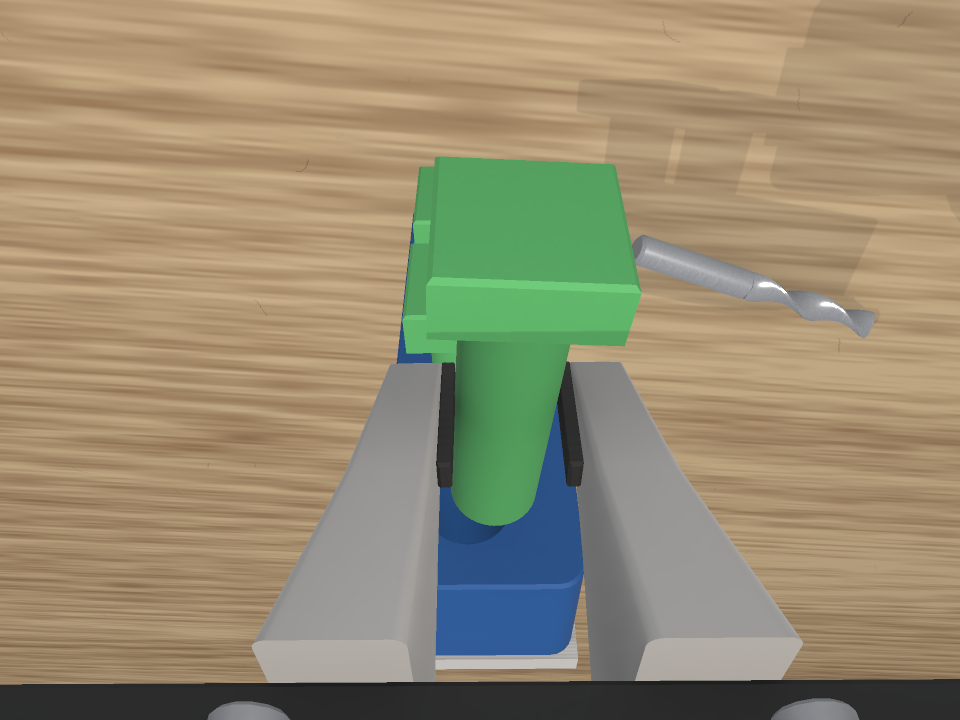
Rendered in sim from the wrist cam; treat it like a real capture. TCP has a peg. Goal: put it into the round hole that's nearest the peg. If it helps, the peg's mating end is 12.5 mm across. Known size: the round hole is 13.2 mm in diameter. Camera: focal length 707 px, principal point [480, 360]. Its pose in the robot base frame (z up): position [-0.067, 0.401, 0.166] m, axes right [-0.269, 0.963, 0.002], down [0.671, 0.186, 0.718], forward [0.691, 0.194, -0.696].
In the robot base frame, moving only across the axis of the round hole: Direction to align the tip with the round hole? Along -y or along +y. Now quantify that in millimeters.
-y, 3.8 mm
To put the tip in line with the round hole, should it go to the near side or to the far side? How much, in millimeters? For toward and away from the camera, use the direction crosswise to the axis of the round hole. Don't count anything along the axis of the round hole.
Far side, 2.5 mm
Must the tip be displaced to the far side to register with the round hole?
Yes
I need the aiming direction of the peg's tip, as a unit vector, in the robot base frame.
[0.97, 0.22, -0.08]
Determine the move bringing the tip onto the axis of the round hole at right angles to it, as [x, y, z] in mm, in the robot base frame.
[1.1, -3.8, -2.5]
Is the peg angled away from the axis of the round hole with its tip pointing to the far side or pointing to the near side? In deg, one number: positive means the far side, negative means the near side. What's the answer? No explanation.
4
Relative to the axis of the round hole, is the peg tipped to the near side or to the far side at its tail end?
Near side
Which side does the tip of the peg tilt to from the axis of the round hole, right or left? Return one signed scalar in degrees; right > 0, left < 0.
-4
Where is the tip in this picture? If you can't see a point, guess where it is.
[493, 486]
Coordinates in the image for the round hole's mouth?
[468, 507]
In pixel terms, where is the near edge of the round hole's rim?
[468, 544]
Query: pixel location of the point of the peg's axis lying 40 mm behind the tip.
[519, 291]
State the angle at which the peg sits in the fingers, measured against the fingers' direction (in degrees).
82°
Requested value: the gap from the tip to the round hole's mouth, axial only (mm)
9.3 mm
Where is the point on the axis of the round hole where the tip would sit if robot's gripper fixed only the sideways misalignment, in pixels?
[466, 472]
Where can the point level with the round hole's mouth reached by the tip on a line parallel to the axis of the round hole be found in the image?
[493, 520]
